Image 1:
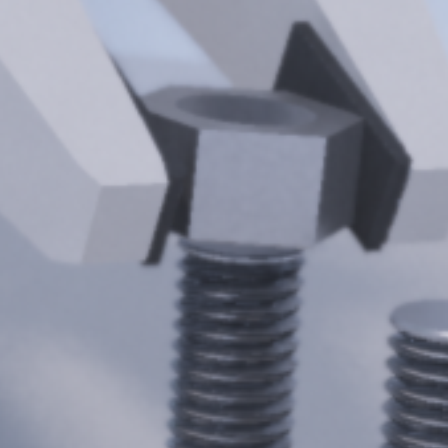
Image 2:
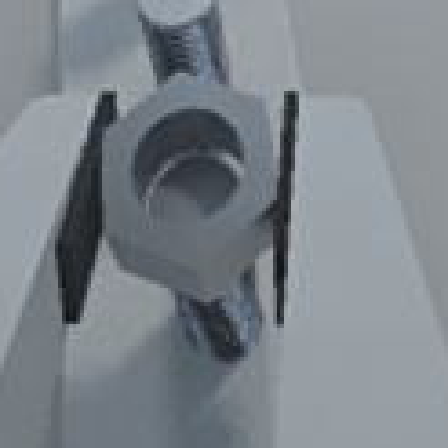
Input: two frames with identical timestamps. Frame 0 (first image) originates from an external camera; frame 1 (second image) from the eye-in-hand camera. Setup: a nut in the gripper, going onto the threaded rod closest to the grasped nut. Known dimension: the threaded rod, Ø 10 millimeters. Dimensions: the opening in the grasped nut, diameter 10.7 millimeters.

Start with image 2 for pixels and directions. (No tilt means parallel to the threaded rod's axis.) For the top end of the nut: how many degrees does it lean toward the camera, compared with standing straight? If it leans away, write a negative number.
-2°
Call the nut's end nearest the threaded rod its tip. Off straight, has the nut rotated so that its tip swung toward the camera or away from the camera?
Toward the camera
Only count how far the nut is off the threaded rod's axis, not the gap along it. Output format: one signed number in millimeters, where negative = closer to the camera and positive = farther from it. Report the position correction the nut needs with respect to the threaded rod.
0.8
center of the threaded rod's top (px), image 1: x=242, y=240
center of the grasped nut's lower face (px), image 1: x=233, y=219
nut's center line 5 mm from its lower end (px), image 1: x=240, y=155
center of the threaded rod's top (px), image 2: x=196, y=201
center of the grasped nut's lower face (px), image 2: x=199, y=202
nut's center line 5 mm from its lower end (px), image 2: x=192, y=180
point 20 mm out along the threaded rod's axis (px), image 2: x=173, y=111
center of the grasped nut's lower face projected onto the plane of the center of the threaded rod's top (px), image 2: x=200, y=208
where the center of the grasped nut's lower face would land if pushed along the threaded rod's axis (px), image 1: x=232, y=238
